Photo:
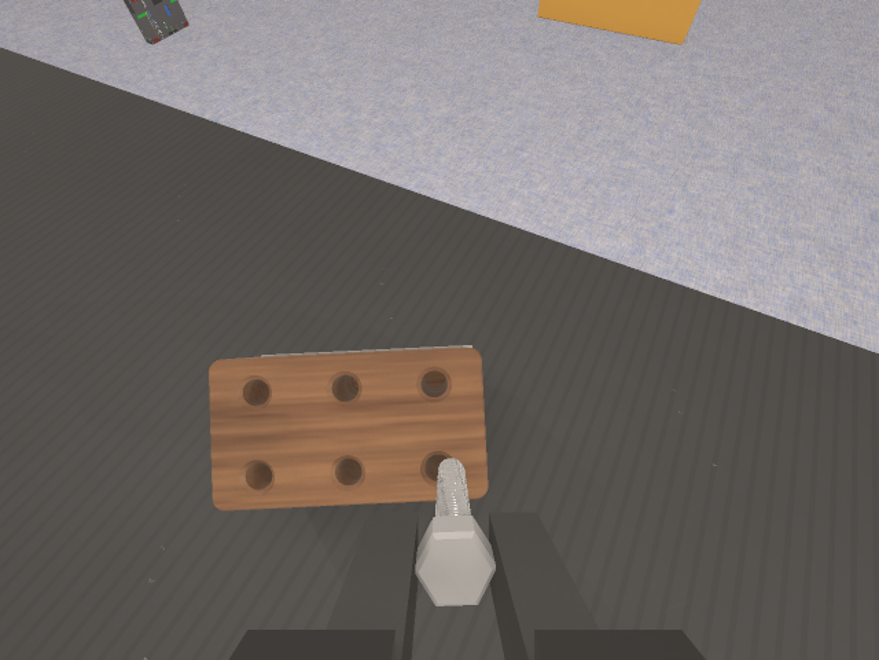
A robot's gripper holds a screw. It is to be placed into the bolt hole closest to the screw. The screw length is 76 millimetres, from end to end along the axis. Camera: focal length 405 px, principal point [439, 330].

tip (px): [451, 471]
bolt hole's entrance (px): [438, 469]
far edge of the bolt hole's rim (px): [438, 482]
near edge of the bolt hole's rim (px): [437, 455]
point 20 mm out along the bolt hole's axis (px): [438, 484]
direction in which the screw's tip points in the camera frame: [0.02, 0.02, 1.00]
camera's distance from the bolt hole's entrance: 19.2 cm
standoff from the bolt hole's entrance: 2.4 mm
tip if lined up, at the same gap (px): [438, 470]
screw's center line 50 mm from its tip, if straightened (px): [455, 520]
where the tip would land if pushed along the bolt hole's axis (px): [451, 469]

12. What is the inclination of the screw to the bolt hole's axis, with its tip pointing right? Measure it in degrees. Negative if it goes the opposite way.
+0.9

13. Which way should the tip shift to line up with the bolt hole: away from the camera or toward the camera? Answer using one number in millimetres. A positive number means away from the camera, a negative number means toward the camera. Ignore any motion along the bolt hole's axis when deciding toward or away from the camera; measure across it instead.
-0.4

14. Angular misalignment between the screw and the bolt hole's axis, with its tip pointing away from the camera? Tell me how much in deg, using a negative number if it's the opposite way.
-0.9
